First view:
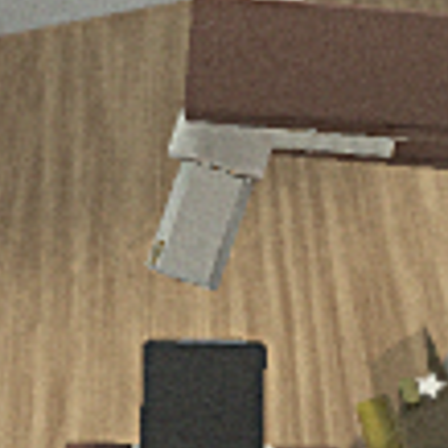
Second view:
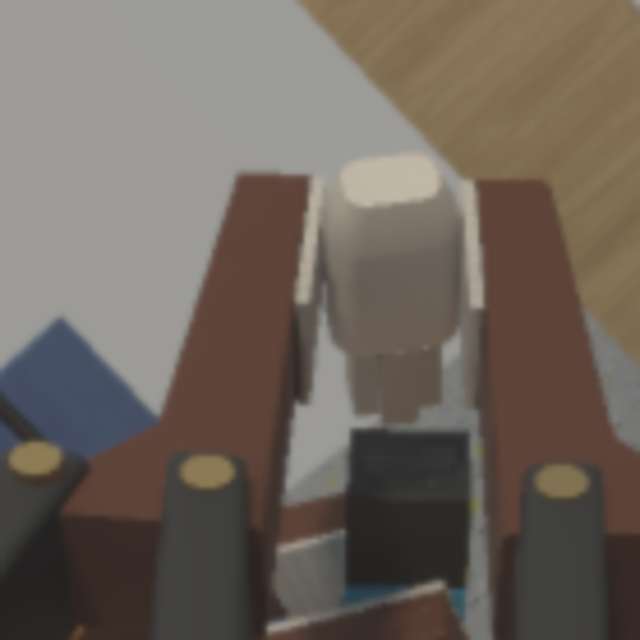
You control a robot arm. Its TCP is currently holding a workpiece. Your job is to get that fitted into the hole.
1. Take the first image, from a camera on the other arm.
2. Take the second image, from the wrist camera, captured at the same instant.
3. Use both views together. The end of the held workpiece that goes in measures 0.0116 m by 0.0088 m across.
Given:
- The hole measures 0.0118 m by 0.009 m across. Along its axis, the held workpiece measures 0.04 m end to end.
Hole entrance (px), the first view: (205, 340)
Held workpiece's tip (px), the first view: (174, 277)
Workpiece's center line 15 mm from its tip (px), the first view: (211, 168)
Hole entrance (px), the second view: (409, 461)
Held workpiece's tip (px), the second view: (393, 394)
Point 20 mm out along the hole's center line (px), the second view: (414, 335)
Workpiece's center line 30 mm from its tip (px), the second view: (391, 238)
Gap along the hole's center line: 8 mm
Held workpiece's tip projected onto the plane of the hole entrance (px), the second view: (391, 443)
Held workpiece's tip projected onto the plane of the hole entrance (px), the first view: (173, 340)
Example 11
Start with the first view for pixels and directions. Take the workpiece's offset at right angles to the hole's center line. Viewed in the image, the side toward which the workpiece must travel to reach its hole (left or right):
Right
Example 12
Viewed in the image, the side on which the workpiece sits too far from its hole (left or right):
Left
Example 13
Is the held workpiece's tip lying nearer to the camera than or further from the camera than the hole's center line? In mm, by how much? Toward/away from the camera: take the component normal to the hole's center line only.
Nearer, 2 mm
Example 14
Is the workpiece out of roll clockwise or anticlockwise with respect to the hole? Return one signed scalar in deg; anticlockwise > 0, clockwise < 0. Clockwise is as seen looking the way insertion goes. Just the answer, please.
11.3
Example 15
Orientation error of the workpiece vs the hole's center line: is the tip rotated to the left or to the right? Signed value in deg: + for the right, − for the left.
-17.9
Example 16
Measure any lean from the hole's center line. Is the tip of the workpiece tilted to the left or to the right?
The tip is tilted to the left.
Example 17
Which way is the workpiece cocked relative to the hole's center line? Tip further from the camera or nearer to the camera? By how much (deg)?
Further, 2.2°
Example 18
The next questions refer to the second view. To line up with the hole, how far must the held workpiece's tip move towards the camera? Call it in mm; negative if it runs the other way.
4
